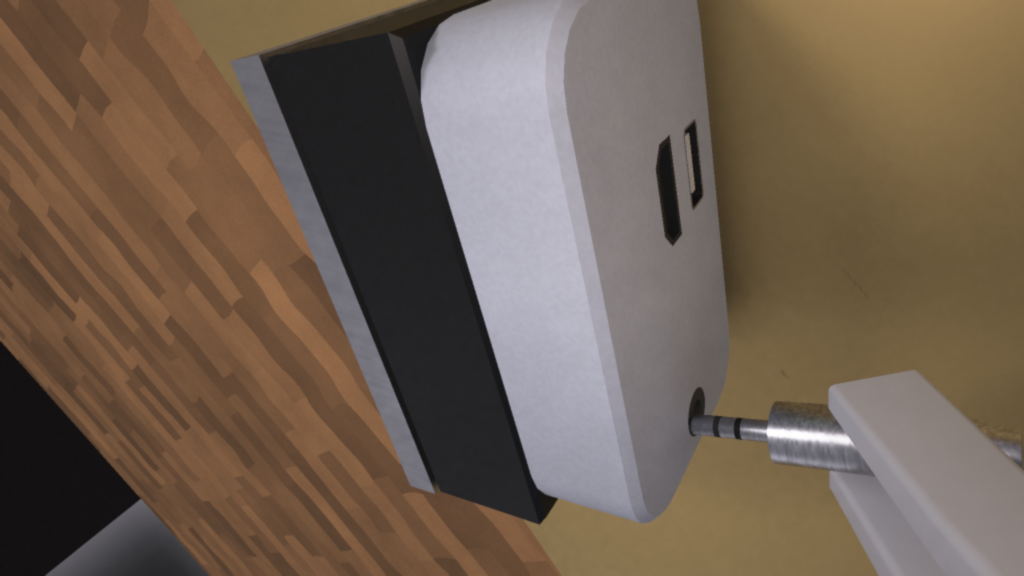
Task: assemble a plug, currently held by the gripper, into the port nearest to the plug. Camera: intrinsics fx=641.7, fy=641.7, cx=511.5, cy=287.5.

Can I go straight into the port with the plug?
No. Swing the plug's rear end 5 deg down in the image and 6 deg farther from the camera, pivoting on its tip. Shift the plug 2.2 mm up in the image and 2.2 mm farther from the camera. Then slide it straight in.
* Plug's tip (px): (692, 424)
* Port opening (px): (696, 411)
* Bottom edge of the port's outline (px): (694, 424)
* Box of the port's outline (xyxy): [692, 399, 700, 424]
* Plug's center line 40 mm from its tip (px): (980, 452)
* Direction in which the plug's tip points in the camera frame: [-0.78, 0.04, 0.63]
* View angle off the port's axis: 73 deg
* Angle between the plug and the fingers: 58 deg
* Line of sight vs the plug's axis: 67 deg

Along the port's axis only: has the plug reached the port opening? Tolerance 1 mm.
Yes
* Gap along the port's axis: 0.3 mm
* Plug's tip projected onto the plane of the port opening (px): (690, 423)
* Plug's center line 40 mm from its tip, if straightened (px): (980, 481)
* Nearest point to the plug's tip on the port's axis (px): (698, 412)
